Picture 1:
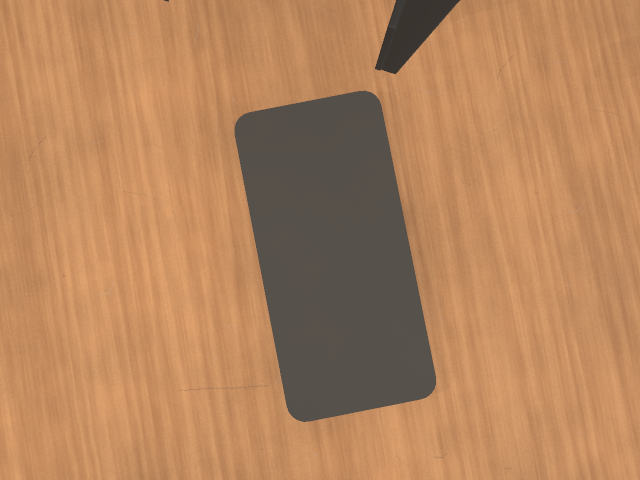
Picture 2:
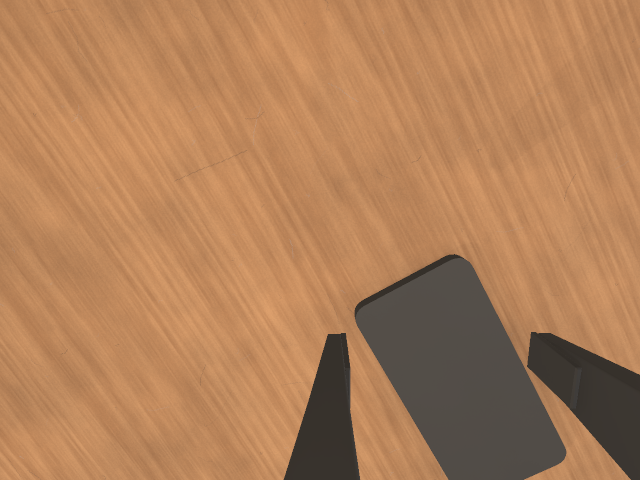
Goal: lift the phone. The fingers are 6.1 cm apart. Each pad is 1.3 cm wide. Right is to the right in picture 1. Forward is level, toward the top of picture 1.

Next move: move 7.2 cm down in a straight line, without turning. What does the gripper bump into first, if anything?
The phone
